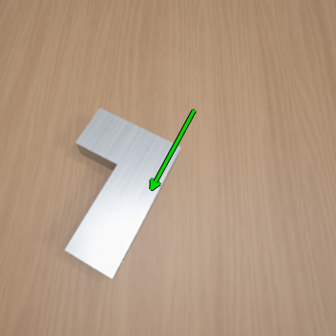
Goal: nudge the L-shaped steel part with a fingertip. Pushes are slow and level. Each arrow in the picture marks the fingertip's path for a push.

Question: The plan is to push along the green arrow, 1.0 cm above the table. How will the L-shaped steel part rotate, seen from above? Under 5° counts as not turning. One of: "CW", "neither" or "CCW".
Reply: CW
